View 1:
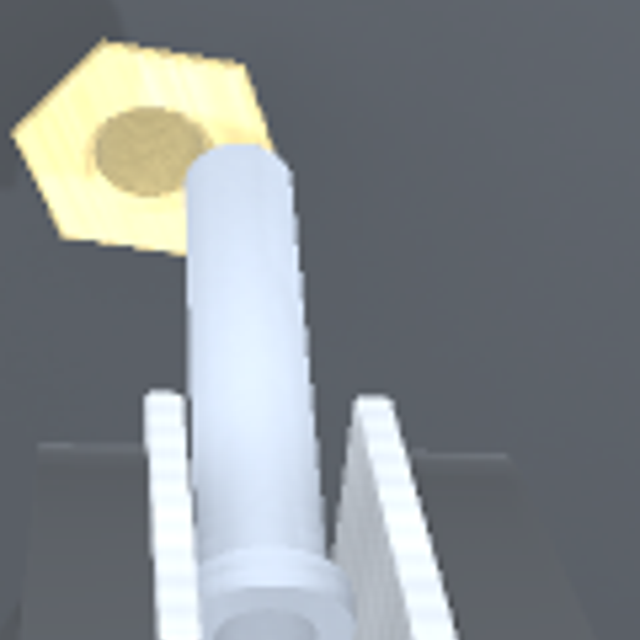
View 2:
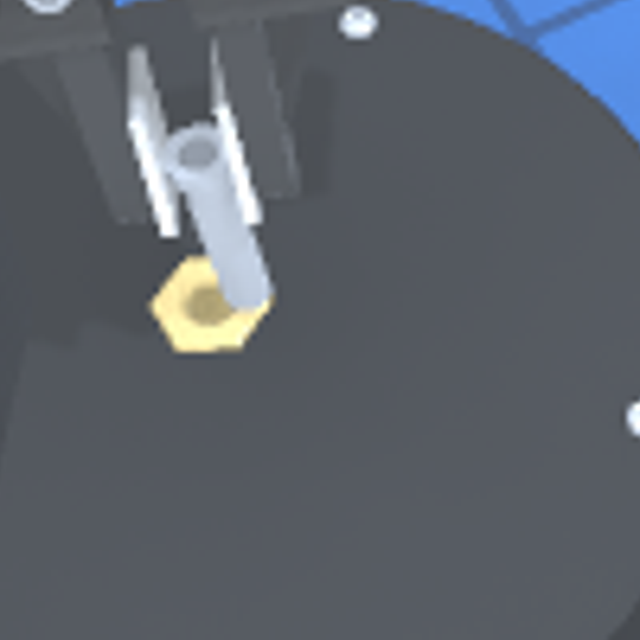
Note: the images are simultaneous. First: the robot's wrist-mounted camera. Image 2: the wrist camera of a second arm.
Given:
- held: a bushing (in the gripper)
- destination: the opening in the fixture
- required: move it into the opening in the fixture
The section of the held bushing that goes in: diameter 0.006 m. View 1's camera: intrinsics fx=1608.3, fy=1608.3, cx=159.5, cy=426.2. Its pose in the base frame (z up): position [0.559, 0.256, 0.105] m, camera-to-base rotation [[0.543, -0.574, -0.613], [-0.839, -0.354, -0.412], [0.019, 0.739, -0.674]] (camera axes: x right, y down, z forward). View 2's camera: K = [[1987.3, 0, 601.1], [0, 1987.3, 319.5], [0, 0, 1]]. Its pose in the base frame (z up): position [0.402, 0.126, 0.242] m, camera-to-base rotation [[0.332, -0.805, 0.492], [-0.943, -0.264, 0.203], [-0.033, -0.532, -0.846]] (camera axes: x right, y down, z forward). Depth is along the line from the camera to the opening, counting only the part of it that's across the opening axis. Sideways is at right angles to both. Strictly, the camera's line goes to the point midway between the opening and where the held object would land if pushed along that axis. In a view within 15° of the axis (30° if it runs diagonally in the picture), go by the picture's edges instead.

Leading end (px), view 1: (237, 184)
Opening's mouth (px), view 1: (149, 162)
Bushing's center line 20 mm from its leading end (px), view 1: (254, 460)
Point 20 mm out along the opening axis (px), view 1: (155, 423)
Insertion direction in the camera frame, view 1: [-0.02, -0.74, 0.67]
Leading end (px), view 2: (247, 291)
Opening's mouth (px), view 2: (210, 300)
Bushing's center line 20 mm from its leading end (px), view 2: (215, 203)
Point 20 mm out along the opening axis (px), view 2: (176, 209)
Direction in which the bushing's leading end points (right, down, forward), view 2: [0.03, 0.50, 0.86]
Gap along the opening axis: 1.3 mm
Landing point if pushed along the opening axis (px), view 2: (249, 296)
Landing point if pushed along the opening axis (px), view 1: (236, 170)
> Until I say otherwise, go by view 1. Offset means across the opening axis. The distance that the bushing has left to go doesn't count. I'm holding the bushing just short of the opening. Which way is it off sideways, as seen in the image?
Right.
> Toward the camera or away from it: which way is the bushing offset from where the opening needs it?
Away
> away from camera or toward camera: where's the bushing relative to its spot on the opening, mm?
away from camera, 0.9 mm
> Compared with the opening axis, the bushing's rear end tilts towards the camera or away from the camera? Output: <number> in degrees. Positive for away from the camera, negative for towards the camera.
2
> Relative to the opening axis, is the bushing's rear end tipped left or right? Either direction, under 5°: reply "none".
none
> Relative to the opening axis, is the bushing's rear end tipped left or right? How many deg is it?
1° left
